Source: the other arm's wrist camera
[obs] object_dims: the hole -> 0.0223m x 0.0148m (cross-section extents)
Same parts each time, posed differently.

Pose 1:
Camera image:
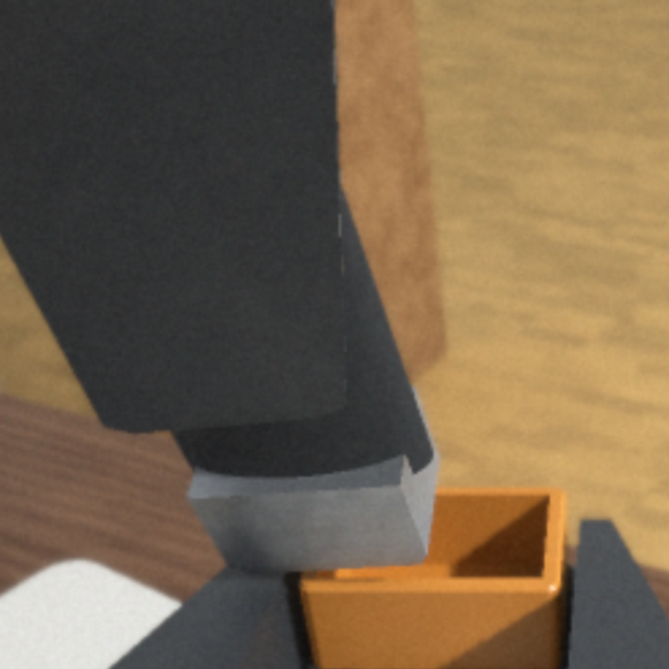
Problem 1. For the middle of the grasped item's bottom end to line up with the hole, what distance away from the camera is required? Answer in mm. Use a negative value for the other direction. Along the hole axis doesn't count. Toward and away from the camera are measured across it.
1

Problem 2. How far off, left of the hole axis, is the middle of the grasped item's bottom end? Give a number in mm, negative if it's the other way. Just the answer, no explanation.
9

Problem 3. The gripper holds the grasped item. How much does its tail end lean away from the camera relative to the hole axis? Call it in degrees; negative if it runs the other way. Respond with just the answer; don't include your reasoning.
-14.5

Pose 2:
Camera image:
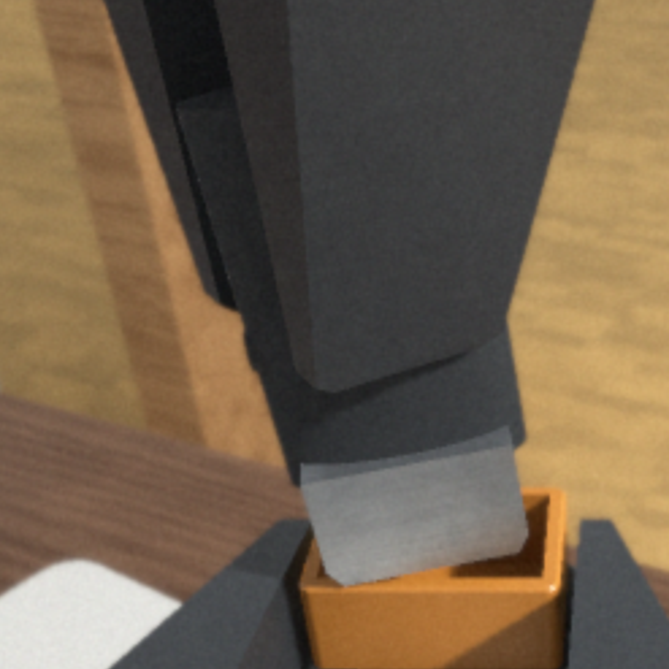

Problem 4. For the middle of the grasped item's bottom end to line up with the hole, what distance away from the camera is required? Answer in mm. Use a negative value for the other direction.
2

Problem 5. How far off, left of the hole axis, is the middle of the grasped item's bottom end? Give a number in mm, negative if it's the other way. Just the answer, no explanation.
1

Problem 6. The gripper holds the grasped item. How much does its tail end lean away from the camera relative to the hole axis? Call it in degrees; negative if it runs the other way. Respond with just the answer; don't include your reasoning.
0.9

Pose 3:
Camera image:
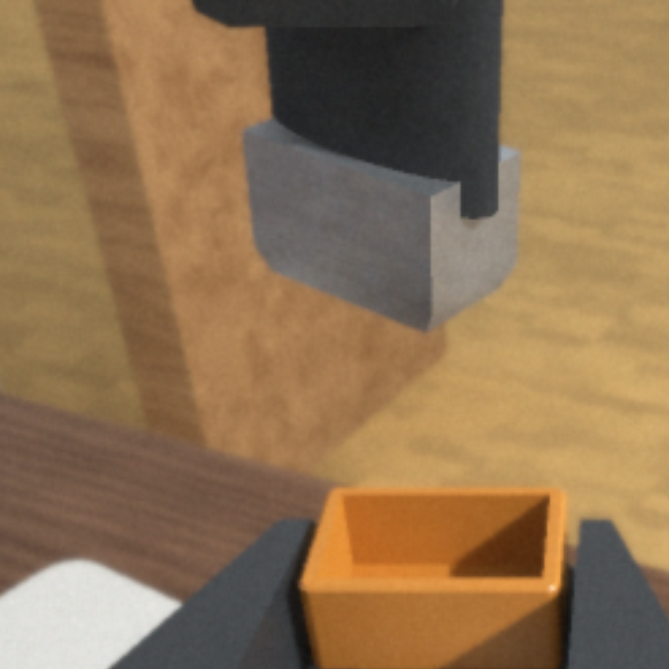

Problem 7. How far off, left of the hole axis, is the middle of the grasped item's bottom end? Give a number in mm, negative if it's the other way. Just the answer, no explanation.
2

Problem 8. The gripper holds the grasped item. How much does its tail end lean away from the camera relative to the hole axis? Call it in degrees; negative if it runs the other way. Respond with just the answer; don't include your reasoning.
-2.8

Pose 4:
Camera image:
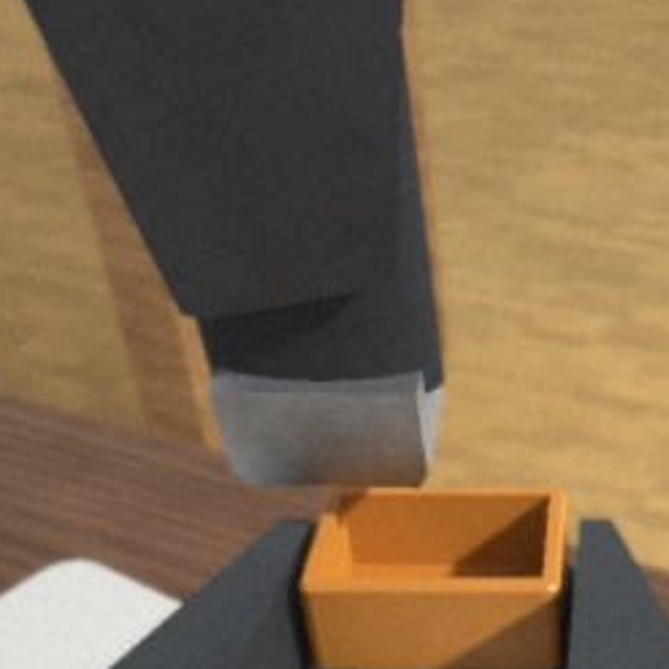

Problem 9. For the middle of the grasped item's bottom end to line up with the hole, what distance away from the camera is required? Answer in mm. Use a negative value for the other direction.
-8

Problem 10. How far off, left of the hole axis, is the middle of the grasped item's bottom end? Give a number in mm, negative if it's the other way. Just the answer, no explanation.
8

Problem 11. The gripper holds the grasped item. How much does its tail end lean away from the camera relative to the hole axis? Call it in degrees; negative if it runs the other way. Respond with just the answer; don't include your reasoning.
-8.9

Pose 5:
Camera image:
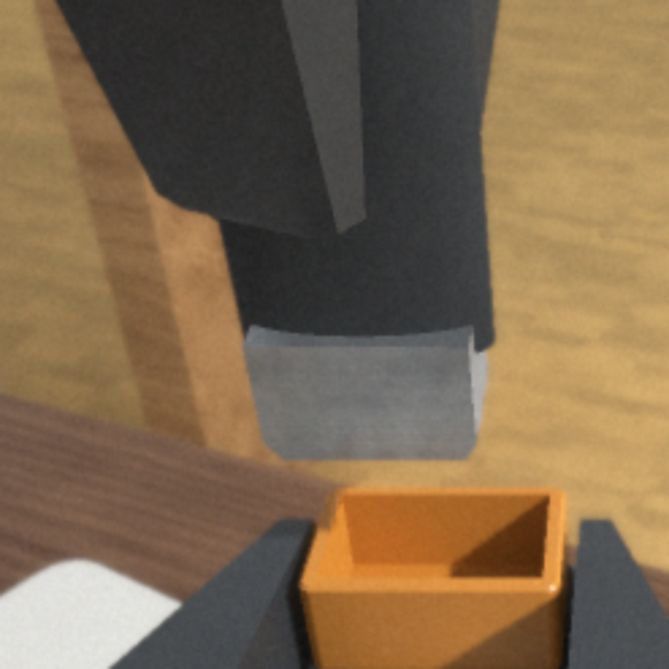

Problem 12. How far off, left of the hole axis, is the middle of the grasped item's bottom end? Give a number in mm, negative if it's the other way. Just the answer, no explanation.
4

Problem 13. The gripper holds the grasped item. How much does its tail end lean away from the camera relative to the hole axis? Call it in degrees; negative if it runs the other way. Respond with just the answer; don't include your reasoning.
-3.6

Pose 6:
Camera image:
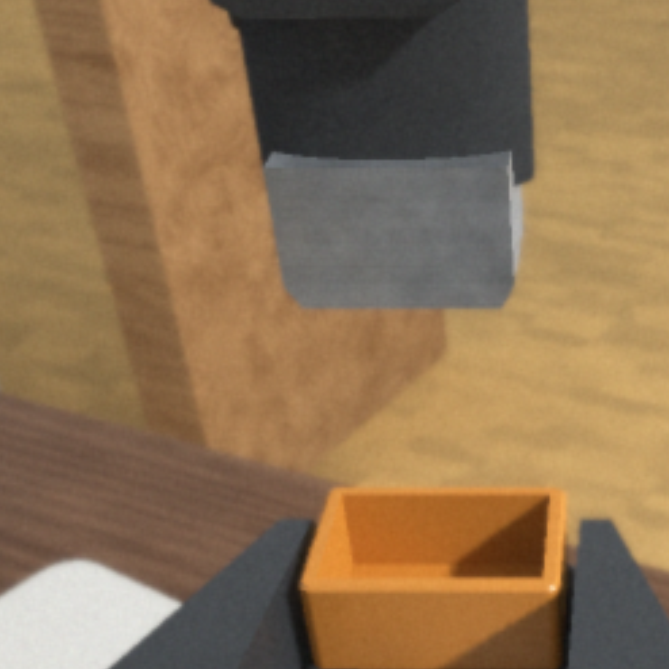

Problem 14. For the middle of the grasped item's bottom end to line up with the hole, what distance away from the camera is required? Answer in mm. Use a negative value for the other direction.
0

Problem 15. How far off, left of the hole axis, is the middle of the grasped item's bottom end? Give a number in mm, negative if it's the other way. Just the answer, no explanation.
0

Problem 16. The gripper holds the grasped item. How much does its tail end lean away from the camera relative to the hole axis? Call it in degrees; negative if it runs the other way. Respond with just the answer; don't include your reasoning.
0.0

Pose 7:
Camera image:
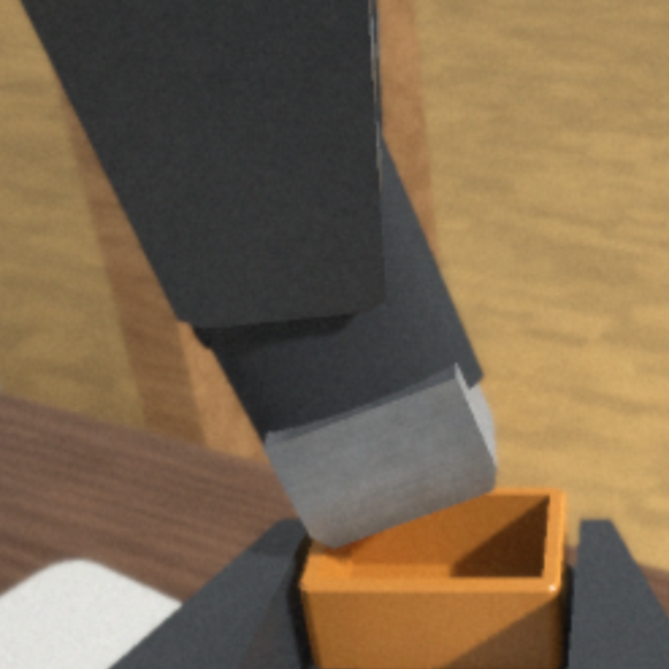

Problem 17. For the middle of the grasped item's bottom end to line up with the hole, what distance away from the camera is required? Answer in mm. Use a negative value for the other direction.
-3

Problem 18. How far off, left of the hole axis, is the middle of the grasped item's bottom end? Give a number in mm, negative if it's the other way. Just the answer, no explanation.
2

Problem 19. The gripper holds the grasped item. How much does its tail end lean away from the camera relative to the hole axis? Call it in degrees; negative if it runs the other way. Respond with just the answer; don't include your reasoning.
7.5

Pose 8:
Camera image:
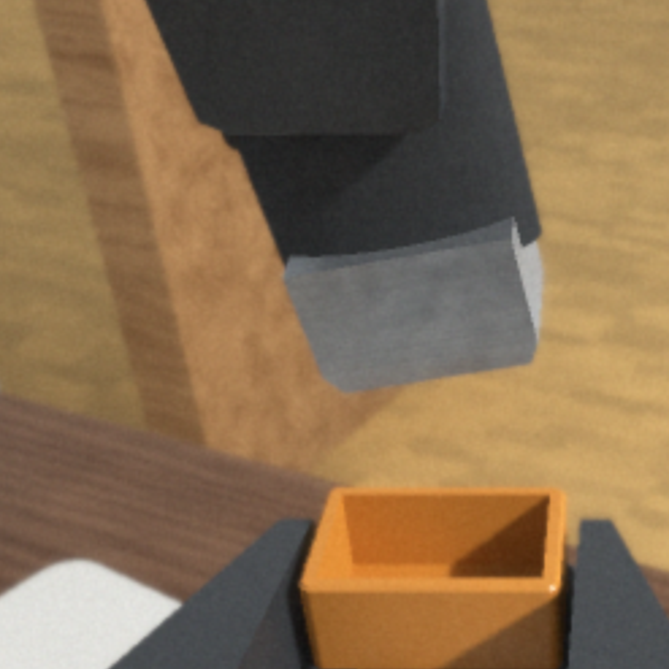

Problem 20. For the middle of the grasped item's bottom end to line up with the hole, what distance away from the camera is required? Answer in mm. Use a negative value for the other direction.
0

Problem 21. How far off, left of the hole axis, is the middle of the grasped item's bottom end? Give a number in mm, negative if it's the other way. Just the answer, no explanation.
-2

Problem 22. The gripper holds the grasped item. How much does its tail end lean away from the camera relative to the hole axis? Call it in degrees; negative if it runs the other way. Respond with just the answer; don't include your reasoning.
-3.6
